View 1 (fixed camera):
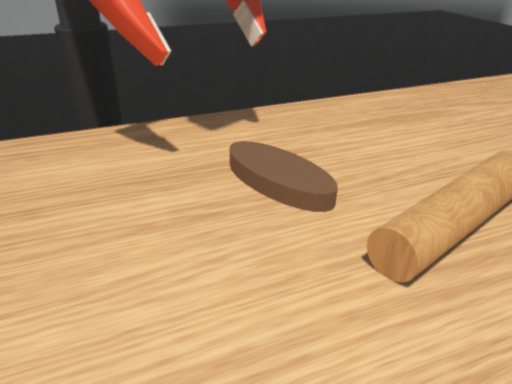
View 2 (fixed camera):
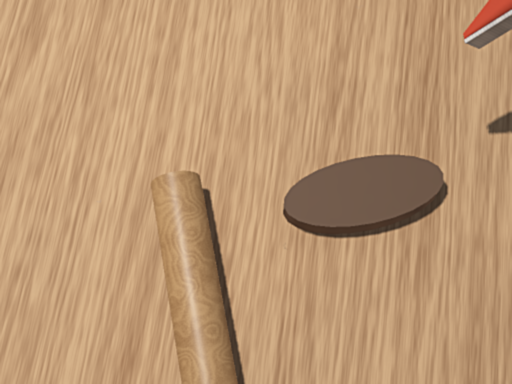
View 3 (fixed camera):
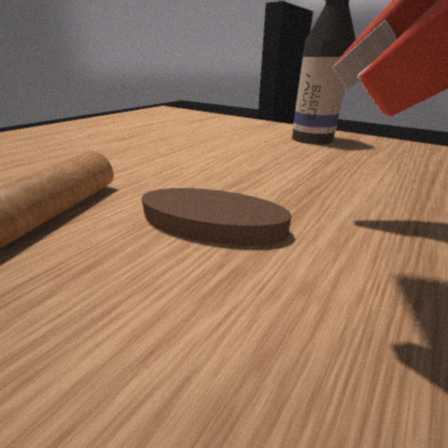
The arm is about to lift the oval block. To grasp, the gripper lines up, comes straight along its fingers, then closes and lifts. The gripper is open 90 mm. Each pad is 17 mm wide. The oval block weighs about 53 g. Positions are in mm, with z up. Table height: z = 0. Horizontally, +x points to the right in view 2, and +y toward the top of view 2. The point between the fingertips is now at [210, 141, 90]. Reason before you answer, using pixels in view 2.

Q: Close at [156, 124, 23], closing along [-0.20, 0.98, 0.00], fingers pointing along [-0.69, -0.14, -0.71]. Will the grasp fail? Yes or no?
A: Open fingertips: [371, 120] and [407, 247]
Their height above the table: 23 mm
Way in: clear.
Between the pads: nothing. They close 2 mm short of it.
Answer: Yes
